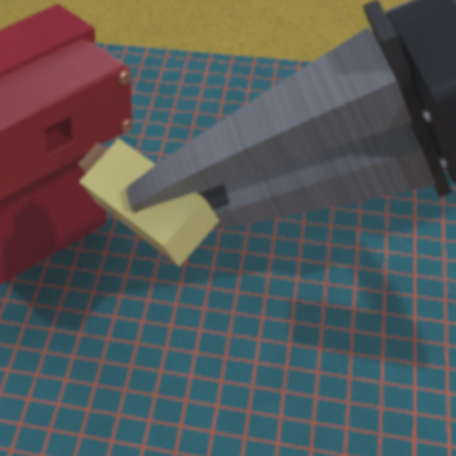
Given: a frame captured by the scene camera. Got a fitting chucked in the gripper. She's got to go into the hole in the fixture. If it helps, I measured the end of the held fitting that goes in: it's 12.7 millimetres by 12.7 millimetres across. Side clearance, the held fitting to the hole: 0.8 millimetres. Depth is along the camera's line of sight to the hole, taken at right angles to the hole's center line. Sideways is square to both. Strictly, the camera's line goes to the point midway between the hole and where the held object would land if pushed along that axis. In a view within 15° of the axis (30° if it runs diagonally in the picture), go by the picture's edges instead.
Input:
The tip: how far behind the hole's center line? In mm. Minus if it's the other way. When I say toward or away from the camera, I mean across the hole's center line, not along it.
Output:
1.7

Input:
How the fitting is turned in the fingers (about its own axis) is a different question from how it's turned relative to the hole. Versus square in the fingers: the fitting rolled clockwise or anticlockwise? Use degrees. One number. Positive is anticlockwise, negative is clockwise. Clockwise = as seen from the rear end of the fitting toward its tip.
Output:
0

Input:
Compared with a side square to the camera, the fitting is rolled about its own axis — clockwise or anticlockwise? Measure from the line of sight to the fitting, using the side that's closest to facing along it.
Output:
clockwise

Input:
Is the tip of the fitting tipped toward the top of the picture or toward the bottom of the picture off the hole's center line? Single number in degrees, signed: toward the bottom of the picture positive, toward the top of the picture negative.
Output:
1

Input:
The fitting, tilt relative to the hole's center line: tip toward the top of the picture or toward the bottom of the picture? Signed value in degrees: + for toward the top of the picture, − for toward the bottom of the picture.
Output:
-1

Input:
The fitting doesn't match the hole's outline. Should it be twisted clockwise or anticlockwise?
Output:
clockwise

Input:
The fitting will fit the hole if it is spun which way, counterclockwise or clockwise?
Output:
clockwise

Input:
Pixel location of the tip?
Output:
[93, 160]

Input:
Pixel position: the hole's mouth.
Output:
[59, 135]

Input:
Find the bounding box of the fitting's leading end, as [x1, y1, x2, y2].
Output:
[78, 143, 108, 177]

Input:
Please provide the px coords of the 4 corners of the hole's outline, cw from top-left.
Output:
[45, 129], [71, 116], [72, 141], [47, 154]

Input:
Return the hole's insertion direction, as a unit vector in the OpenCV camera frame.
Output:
[-0.58, -0.40, 0.71]

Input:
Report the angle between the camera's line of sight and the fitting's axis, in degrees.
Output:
51

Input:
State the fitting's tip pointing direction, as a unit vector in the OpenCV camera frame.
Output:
[-0.59, -0.38, 0.72]

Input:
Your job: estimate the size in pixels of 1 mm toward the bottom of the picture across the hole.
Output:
2.2

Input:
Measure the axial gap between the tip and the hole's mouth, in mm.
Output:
22.5

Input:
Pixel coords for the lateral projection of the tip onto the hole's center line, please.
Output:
[90, 160]

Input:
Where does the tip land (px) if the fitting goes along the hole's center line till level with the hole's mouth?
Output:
[62, 135]

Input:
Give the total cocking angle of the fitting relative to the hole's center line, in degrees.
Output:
2
